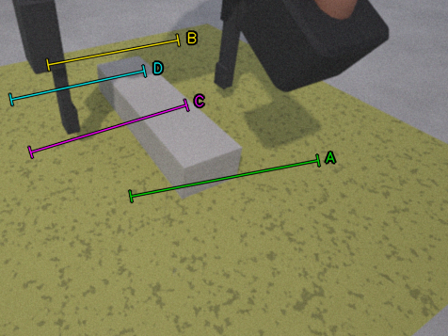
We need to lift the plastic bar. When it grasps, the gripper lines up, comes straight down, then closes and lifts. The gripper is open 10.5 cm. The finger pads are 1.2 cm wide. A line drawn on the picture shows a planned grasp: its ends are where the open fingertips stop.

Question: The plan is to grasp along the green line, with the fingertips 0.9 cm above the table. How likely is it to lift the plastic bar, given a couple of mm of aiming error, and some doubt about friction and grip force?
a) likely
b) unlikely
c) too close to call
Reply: b
